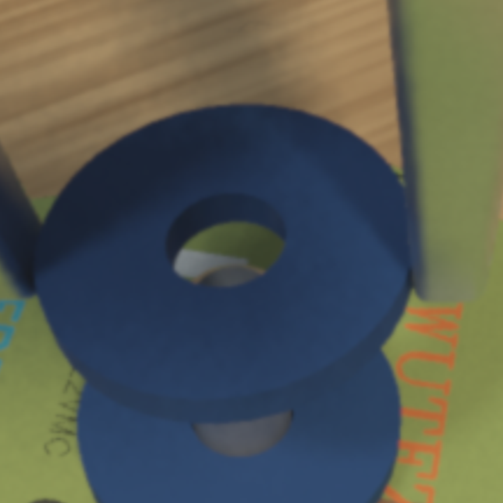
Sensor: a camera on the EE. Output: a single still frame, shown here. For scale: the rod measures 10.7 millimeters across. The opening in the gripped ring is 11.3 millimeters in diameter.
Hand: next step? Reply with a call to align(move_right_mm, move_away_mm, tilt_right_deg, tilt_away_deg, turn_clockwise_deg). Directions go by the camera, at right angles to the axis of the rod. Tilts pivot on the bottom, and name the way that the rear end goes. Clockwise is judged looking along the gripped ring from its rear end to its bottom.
align(-0.2, -1.6, 6, -2, 0)
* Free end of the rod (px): (233, 301)
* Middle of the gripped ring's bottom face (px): (232, 267)
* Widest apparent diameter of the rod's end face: 87 px
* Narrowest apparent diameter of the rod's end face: 69 px
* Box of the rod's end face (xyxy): [189, 266, 276, 336]
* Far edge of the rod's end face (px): (230, 266)
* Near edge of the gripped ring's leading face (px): (244, 423)
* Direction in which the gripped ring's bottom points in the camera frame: [0.00, 0.61, 0.79]
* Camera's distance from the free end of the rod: 13.2 cm
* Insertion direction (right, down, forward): [-0.10, 0.59, 0.80]
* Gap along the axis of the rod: 0.0033 m
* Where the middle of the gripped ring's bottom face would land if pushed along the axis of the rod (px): (234, 287)
